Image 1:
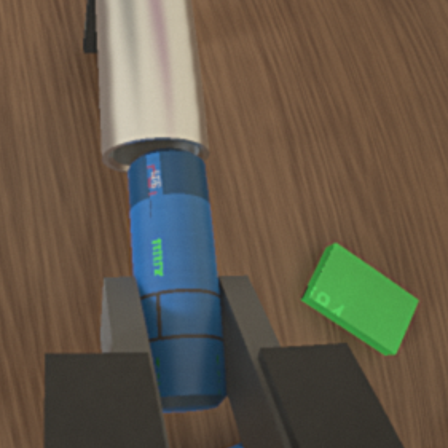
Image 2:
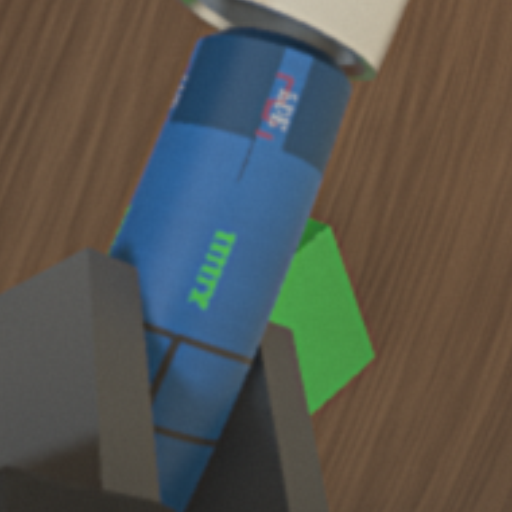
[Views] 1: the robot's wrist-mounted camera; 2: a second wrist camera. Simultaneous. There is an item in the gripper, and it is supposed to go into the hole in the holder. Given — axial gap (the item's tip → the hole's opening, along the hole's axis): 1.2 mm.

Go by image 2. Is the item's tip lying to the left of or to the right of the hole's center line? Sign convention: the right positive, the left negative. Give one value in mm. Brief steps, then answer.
Leading end at (279, 53), hole at (271, 34)
Gap along the axis ≈ 1.2 mm
Pushed straight in, it lands at (283, 43)
Its miss has a component of 15.0 px to the right
Scale that way ≈ 9.73 px/mm
Offset = 15.0 / 9.73 = 1.5 mm
Final answer: 1.5

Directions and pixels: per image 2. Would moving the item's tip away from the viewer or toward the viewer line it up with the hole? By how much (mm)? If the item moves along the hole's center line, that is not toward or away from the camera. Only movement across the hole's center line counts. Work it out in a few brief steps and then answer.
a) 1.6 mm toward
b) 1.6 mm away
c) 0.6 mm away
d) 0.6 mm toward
Image 2: leading end at (279, 53), hole at (271, 34)
Image 1: leading end at (165, 163), hole at (155, 157)
Let g be the gap along the axis, d the offset away from image 2's camera, and s the offset to the right in image 2
s ≈ 1.5 mm
In image 2 it looks 1.4 mm out along the axis: 0.98 g + 0.19 d = 1.4
In image 1 it looks 2.1 mm across the axis (right is positive): 0.51 d + 0.86 s = 2.1
Solving: g = 1.1 mm, d = 1.6 mm
Final answer: a

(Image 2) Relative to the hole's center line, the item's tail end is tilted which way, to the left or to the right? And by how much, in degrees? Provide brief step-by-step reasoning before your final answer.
Leading end at (279, 53)
30 mm back along its center line: (169, 330)
If it were straight, that would be at (140, 316)
The difference has a component of 30.9 px to the right
At about 10.38 px/mm, that's 30.9 / 10.38 = 3.0 mm
Its tail end leans asin(3.0 / 30) = 6° that way, so its leading end points to the left
Final answer: right, 6°

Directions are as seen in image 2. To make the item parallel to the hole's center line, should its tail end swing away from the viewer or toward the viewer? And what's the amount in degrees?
away, 7°
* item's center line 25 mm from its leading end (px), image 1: (175, 275)
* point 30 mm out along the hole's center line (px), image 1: (162, 299)
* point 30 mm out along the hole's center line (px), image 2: (131, 301)
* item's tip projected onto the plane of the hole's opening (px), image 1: (165, 157)
